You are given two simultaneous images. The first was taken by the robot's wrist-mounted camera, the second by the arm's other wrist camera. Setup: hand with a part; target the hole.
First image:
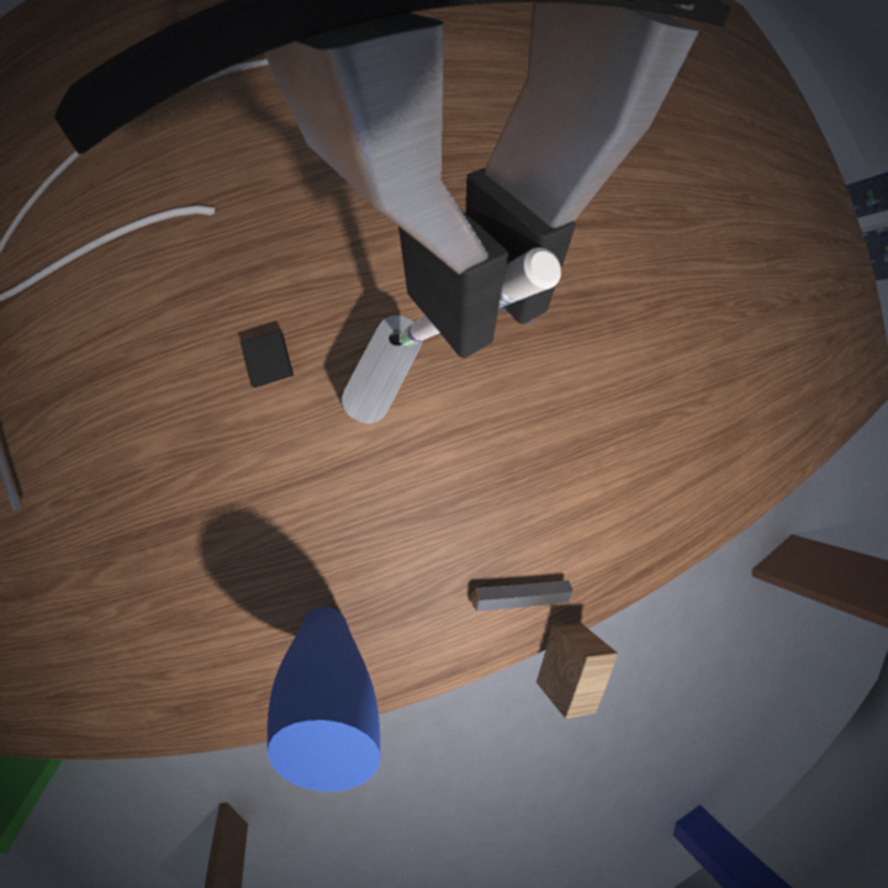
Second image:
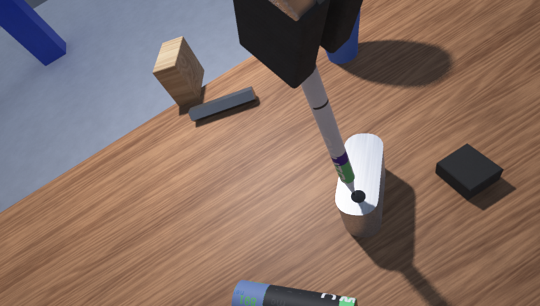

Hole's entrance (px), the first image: (396, 338)
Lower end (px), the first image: (400, 341)
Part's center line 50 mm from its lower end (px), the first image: (424, 327)
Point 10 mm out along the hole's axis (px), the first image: (399, 334)
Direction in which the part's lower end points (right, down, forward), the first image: [-0.29, -0.13, 0.95]
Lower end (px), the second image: (354, 194)
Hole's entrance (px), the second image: (358, 196)
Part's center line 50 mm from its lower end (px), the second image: (333, 141)
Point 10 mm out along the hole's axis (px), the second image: (356, 187)
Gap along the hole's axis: 0.2 mm
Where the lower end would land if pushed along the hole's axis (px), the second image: (354, 194)
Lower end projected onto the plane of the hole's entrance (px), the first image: (400, 341)

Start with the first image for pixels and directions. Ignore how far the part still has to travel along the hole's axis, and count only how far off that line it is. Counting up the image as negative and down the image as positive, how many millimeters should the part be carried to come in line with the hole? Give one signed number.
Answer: -1.8 mm

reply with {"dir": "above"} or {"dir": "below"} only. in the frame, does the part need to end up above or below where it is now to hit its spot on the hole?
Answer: {"dir": "above"}

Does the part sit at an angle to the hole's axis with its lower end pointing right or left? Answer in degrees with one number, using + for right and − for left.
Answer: -3.0

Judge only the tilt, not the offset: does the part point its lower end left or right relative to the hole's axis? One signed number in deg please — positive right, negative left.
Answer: -3.0

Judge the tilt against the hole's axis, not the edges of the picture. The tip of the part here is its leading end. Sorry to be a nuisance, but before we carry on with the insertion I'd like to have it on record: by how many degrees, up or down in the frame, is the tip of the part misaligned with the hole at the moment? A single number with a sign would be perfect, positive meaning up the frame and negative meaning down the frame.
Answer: +3.6°

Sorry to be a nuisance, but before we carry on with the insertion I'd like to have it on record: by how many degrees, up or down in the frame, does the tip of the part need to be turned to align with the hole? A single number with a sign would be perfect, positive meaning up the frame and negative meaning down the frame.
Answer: -3.6°

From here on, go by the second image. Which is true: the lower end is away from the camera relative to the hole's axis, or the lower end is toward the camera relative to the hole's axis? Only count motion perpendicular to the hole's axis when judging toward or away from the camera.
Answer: Away

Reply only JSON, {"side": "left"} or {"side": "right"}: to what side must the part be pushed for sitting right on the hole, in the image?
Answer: {"side": "right"}

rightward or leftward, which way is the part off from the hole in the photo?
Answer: leftward
